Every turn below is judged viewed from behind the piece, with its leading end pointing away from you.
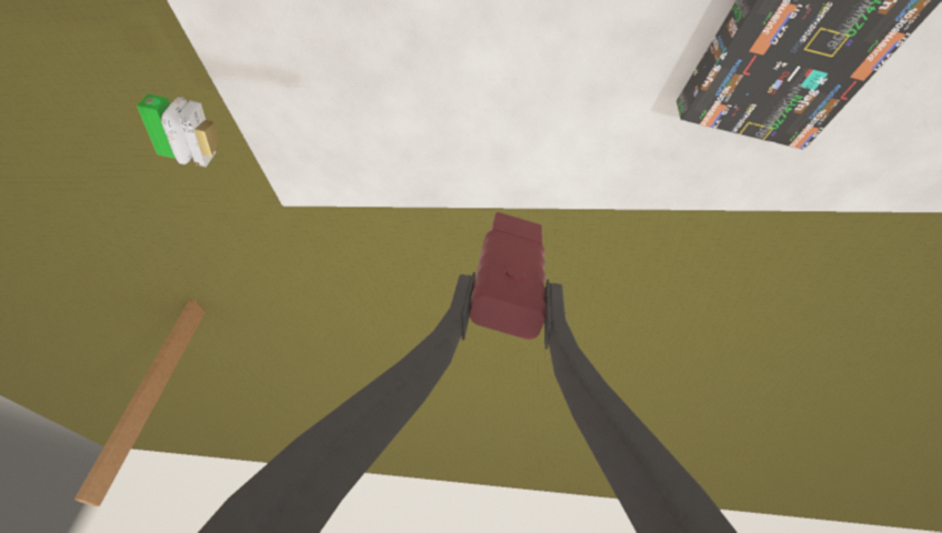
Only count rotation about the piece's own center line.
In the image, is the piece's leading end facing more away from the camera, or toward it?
Away

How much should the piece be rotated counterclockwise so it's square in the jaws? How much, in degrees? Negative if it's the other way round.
12.4
